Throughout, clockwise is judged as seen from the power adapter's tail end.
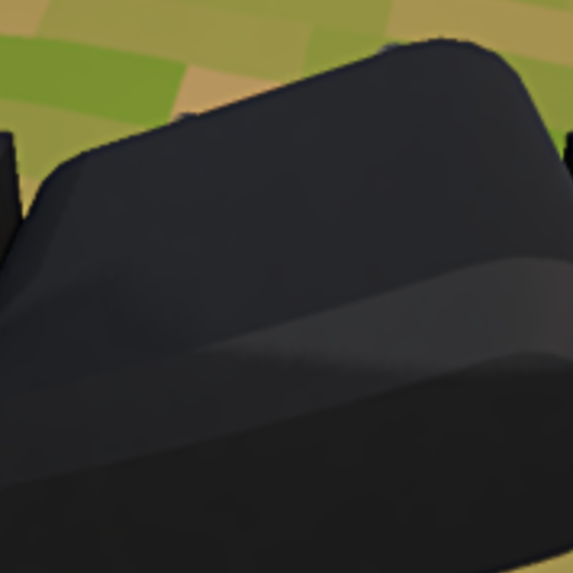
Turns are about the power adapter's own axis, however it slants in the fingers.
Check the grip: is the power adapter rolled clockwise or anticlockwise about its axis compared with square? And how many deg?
20° anticlockwise
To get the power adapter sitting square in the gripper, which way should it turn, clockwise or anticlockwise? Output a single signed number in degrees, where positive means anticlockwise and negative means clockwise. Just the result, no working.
-20
